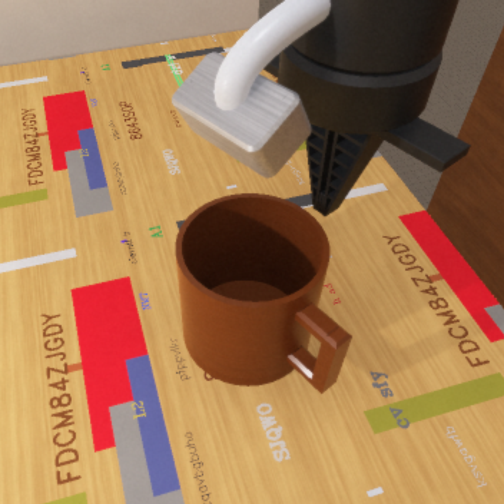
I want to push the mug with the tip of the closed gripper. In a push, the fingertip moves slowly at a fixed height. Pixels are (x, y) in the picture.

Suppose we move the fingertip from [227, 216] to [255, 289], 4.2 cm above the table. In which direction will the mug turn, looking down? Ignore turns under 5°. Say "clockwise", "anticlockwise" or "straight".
straight
